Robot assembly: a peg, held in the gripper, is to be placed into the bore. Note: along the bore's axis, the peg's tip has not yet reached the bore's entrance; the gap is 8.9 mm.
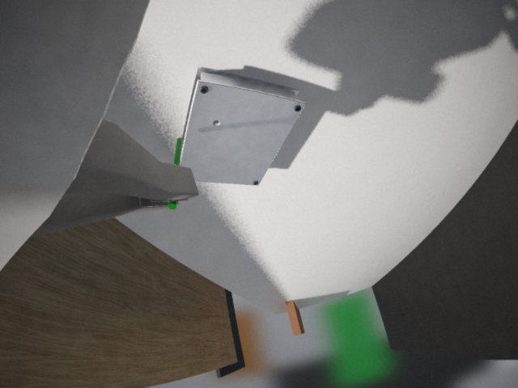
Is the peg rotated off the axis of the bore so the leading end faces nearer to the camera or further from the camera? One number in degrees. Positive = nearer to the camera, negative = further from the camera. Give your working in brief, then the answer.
If it were straight, the peg would be seen about 42° from end-on
It's seen about 33° from end-on
Its tail end leans 42 - 33 = 9° nearer to the camera, so its leading end points further from the camera
Answer: -9
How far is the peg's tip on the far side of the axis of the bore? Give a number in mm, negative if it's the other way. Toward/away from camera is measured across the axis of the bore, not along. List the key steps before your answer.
Leading end at x=179, y=140, bore at x=216, y=123
Gap along the axis ≈ 8.9 mm
Pushed straight in, it lands at x=180, y=132
Its miss has a component of 7.2 px further from the camera
Scale that way ≈ 1.02 px/mm
Offset = 7.2 / 1.02 = 7.1 mm
Answer: +7.1
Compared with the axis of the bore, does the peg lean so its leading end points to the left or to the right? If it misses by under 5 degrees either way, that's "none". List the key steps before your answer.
Leading end at x=179, y=140
50 mm back along its center line: x=174, y=187
If it were straight, that would be at x=179, y=196
The difference has a component of 3.6 px to the left
At about 1.65 px/mm, that's 3.6 / 1.65 = 2.2 mm
Its tail end leans asin(2.2 / 50) = 3° that way, so its leading end points to the right
Answer: none
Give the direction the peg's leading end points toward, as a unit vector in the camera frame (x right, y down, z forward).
[-0.17, -0.71, 0.69]
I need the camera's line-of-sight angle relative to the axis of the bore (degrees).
39 degrees
